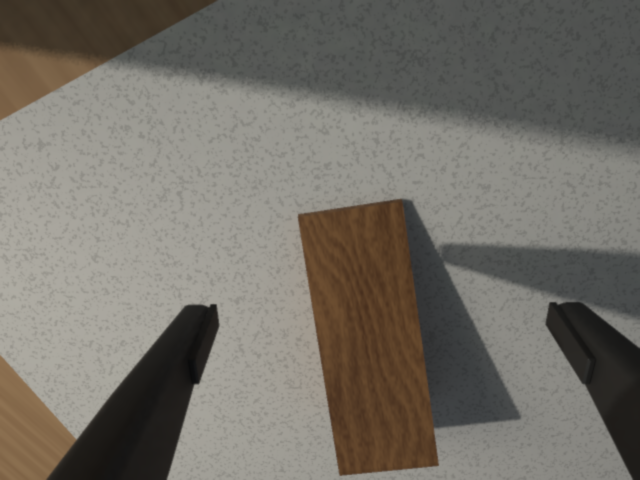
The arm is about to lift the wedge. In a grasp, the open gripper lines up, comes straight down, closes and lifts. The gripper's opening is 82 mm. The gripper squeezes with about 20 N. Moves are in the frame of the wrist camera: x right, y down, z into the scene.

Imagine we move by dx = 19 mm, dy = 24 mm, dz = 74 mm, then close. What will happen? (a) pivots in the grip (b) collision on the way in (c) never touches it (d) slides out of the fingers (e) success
e

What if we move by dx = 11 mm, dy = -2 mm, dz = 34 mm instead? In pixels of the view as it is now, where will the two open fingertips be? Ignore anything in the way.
(275, 294) and (536, 292)

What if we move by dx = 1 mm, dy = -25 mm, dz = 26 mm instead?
(239, 218) and (513, 215)
